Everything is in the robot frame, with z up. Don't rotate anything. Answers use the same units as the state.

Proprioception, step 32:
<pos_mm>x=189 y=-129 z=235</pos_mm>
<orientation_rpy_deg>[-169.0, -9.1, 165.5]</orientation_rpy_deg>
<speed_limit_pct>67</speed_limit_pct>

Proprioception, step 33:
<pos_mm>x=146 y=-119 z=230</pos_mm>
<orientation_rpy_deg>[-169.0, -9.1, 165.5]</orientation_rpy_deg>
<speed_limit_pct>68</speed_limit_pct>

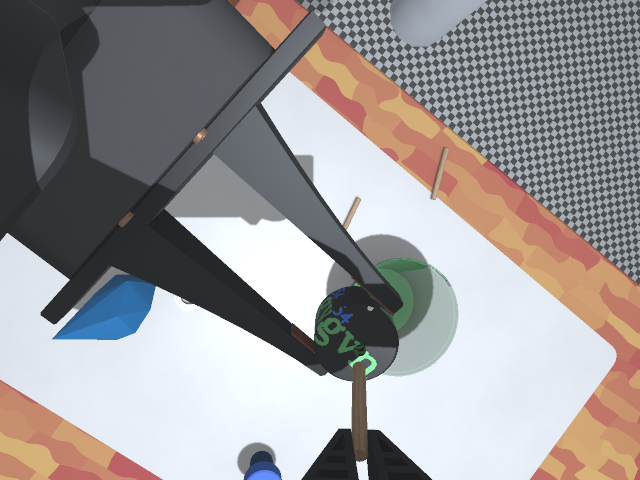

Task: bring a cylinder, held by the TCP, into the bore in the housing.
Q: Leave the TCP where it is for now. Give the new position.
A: x=146 y=-119 z=230
